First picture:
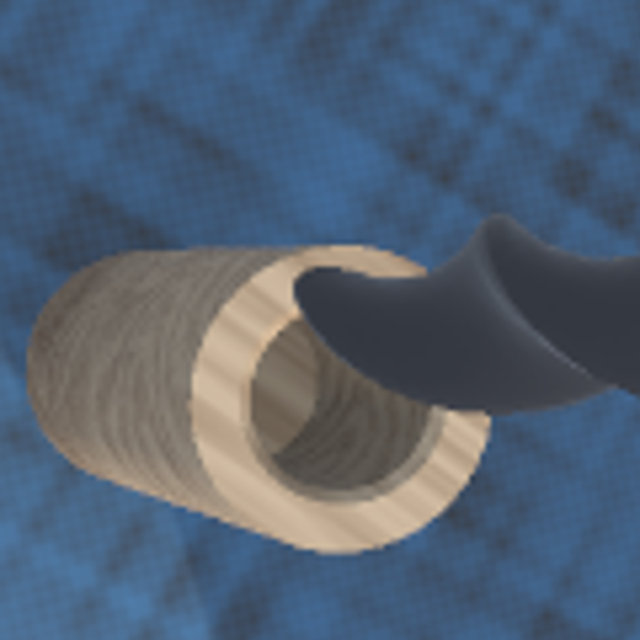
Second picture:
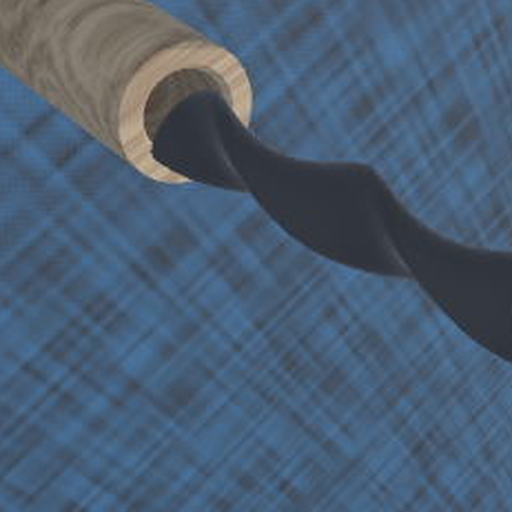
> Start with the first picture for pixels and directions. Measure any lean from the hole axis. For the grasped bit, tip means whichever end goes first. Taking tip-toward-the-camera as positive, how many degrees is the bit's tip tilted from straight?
5 degrees

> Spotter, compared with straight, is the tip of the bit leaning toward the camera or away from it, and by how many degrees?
Toward the camera, 5°

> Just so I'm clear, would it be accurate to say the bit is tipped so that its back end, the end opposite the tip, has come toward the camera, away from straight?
No

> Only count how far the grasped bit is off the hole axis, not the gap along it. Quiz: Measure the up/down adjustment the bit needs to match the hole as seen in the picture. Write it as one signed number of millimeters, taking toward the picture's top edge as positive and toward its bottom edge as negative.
-5.1 mm

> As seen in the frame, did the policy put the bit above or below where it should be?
Above

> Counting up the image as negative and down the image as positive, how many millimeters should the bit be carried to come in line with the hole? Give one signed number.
+5.1 mm

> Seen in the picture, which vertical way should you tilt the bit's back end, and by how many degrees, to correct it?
Down, 3°

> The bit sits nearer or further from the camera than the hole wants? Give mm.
Nearer, 0.6 mm.

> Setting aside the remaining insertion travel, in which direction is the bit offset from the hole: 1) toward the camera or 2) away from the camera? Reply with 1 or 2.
1

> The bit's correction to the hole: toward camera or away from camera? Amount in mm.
Away from camera, 0.6 mm.
